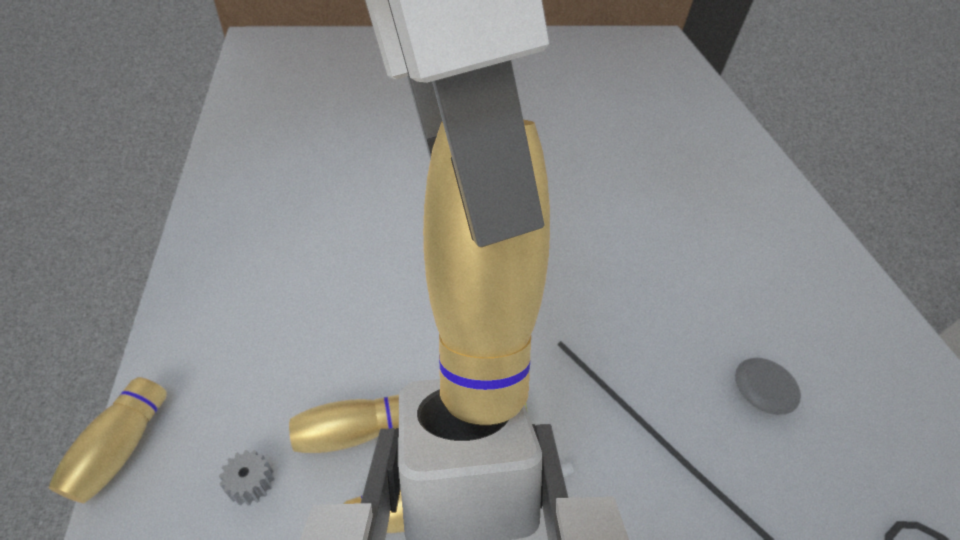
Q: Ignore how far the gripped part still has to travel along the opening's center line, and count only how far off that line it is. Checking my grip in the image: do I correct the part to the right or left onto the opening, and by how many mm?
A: Left, 6 mm
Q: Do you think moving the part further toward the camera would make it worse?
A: Yes
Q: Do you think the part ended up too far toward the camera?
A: Yes
